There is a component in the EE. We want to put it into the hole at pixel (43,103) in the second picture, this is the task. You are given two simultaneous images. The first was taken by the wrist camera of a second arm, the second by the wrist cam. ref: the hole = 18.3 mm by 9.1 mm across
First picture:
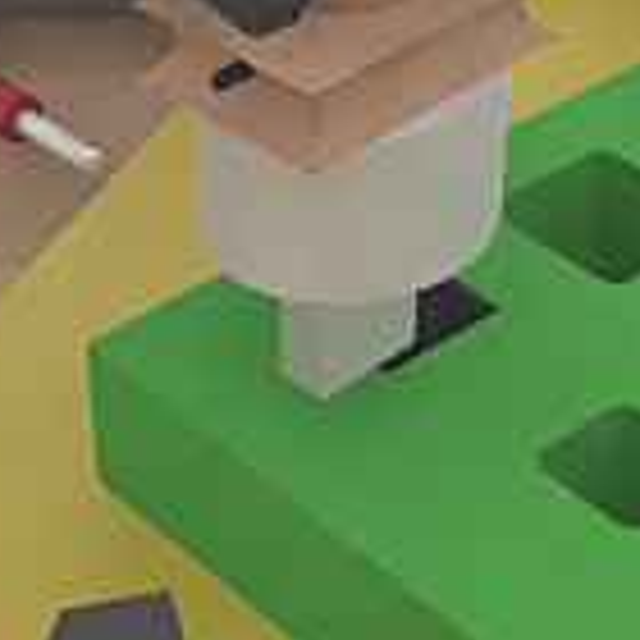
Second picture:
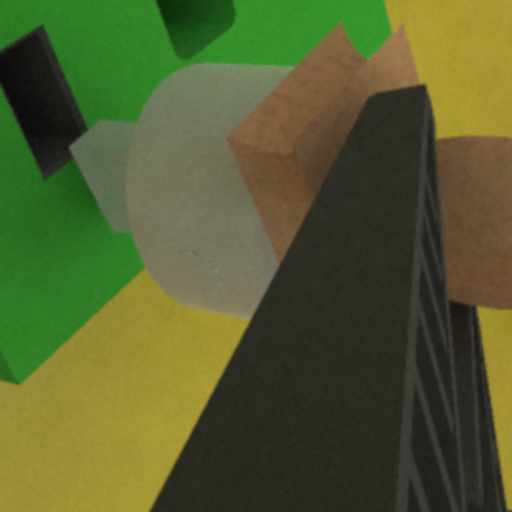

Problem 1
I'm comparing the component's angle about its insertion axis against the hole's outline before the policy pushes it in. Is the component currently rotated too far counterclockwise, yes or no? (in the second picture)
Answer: Yes.
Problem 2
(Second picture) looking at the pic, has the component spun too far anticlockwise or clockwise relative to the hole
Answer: anticlockwise
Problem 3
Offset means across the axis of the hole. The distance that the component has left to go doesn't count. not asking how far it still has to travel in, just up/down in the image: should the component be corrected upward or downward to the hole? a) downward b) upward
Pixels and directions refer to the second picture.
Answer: b
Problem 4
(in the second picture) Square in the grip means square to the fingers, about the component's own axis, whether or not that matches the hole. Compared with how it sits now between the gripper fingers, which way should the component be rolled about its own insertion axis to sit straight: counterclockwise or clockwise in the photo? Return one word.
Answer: clockwise
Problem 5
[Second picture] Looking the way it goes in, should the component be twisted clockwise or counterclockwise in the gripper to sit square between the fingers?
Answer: It should be twisted clockwise in the gripper.
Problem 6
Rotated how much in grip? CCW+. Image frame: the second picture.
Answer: +4°
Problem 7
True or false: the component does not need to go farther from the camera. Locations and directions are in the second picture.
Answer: True
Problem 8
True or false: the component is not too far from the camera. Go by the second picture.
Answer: False
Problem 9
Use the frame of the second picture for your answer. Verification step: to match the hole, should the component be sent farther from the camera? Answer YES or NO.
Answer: NO
